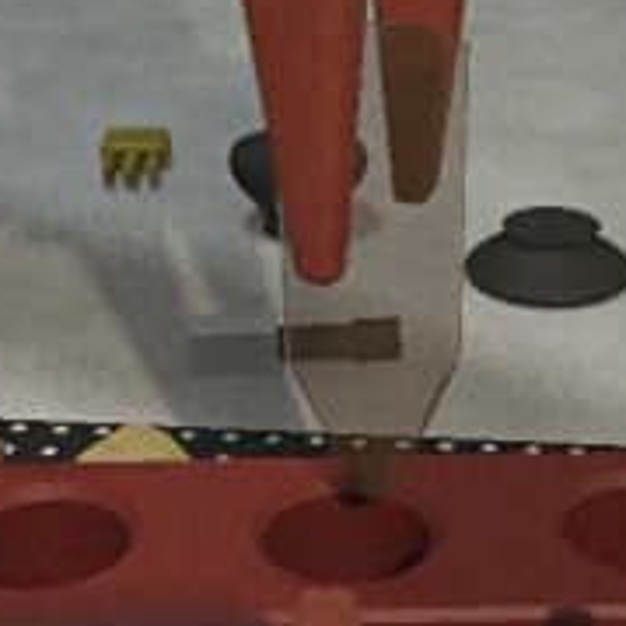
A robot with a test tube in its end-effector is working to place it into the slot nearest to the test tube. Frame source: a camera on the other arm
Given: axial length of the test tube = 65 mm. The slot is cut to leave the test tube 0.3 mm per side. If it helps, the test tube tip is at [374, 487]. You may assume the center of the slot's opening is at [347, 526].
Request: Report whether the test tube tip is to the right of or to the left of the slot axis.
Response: Right
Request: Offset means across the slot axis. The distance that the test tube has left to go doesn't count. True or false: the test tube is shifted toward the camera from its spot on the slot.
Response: False
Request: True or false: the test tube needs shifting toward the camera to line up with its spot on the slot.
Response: True
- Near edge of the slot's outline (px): [347, 575]
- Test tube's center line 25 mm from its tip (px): [373, 337]
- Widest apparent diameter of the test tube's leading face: 41 px
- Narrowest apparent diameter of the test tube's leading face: 21 px
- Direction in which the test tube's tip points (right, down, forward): [0.00, 0.81, 0.59]
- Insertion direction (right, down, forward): [0.00, 0.81, 0.59]
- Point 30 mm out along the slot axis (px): [344, 349]
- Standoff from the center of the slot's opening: 5 mm
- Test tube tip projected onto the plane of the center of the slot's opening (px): [374, 515]
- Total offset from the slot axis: 5 mm
